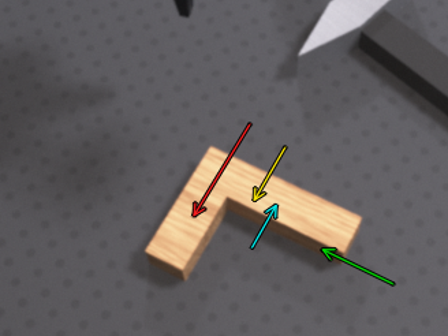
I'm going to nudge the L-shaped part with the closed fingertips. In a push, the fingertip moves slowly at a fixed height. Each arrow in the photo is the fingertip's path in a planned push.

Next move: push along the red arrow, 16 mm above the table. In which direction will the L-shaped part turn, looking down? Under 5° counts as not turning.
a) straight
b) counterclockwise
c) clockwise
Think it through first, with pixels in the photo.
The push goes from (249, 124) to (194, 215).
In the photo, it goes mostly down.
The center of mass is at (245, 213).
The push's line passes left of the center of mass.
Pushing down, left of the center of mass, turns it counterclockwise.
Answer: b
